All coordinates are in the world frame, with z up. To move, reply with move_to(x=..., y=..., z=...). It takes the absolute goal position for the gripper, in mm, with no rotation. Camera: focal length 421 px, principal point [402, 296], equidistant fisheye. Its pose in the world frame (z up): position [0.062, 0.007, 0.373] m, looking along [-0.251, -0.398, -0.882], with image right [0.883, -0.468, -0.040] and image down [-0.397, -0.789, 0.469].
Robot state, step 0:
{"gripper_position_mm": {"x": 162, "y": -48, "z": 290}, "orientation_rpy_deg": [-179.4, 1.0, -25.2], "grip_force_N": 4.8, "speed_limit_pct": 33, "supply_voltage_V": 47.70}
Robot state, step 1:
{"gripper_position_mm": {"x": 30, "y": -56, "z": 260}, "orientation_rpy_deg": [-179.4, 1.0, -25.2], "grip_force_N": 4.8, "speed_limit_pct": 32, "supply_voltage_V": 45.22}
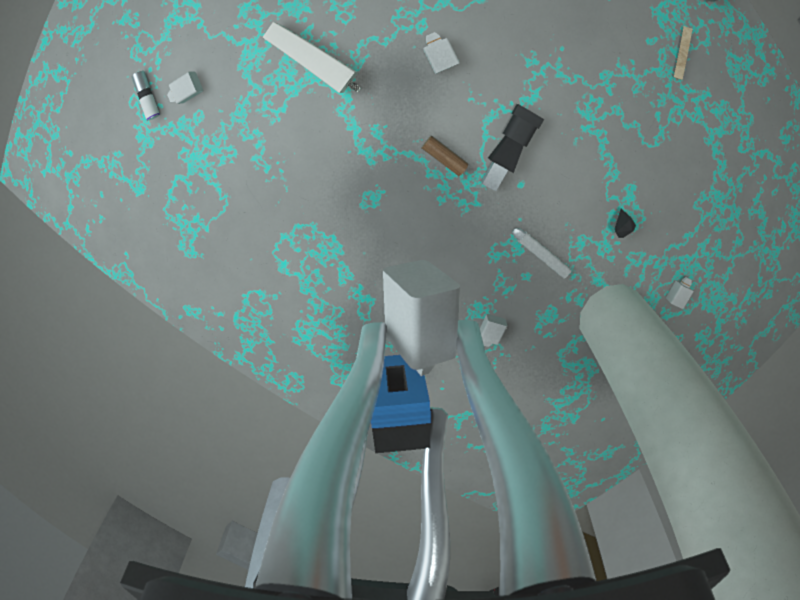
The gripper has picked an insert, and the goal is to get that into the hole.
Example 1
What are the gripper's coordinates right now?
{"x": 30, "y": -56, "z": 260}
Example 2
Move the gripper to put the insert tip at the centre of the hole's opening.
move_to(x=17, y=-62, z=251)
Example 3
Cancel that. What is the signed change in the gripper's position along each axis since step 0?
{"x": -132, "y": -8, "z": -30}
